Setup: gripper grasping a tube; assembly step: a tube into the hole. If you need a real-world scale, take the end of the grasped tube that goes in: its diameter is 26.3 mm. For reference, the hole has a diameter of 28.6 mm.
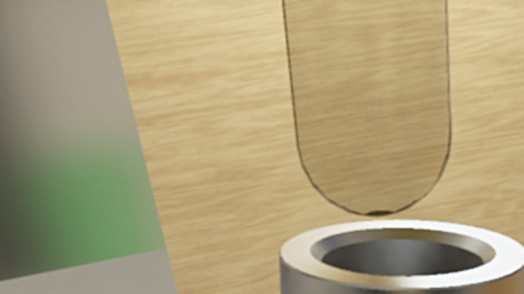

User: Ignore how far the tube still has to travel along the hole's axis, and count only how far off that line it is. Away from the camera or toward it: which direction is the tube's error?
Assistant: Away from the camera.
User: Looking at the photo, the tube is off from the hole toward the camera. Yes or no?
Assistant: No
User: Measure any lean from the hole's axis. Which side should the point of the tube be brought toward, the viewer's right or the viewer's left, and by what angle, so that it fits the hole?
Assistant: The viewer's left, 5°
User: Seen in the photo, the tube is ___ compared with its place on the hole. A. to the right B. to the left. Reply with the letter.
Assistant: B
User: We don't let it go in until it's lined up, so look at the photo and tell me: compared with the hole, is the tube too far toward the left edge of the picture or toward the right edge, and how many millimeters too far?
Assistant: Toward the left edge, 4 mm
